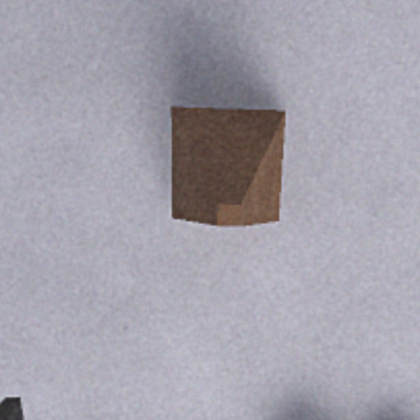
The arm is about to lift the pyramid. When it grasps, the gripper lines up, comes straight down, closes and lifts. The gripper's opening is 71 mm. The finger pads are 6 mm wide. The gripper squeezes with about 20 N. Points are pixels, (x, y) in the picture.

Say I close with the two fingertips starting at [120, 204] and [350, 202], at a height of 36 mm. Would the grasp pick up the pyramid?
Yes
